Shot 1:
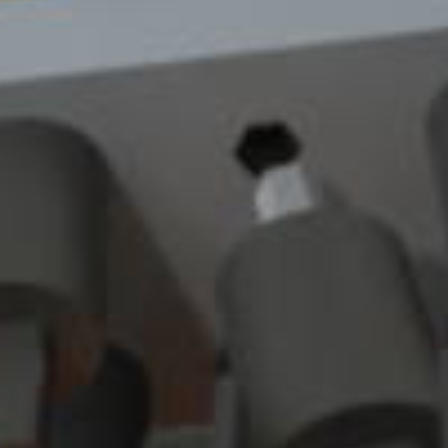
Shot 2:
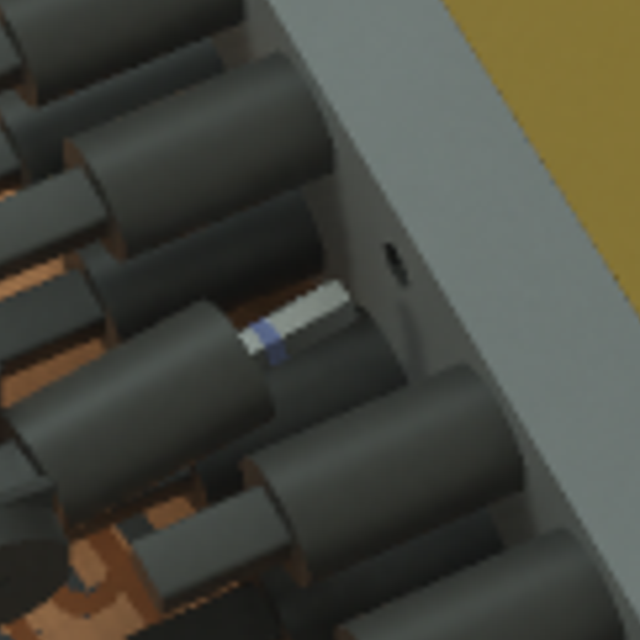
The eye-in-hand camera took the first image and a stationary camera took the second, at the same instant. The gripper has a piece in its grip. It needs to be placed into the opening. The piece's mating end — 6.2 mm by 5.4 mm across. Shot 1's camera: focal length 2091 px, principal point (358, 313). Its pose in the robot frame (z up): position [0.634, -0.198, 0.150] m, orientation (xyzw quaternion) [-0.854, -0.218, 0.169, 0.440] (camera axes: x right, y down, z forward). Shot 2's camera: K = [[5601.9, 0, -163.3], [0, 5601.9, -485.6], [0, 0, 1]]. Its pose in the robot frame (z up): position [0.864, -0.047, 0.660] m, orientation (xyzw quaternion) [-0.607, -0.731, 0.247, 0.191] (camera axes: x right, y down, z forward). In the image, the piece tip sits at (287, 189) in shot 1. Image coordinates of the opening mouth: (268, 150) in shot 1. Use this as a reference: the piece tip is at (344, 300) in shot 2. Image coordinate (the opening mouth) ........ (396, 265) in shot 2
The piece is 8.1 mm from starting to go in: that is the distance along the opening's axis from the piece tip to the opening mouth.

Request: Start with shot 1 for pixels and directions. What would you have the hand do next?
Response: Tilt the piece's tail end 5 degrees to the left, pivoting on its tip. Twist it 3 degrees clockwise, as seen from its tail end. Move the piece 1.5 mm to the left. Then push it straight in.
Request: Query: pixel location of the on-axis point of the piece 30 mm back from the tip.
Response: (337, 366)
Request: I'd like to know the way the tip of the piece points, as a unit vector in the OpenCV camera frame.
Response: [-0.17, -0.54, 0.82]
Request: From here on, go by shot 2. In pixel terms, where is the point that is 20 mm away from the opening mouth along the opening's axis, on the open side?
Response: (252, 328)
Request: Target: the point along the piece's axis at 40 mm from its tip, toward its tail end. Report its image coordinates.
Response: (66, 453)
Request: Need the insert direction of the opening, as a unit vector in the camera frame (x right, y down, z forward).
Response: [0.91, -0.35, 0.24]
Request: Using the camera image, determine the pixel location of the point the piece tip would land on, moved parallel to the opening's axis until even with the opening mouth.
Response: (402, 275)
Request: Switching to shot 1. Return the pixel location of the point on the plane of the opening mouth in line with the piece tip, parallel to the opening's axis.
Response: (283, 148)
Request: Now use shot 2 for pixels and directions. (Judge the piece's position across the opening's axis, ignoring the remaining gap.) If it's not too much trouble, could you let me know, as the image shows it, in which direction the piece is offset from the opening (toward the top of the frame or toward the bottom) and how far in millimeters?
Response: Toward the bottom of the frame, 1.4 mm
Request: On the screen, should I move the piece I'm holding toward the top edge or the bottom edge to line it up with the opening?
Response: top
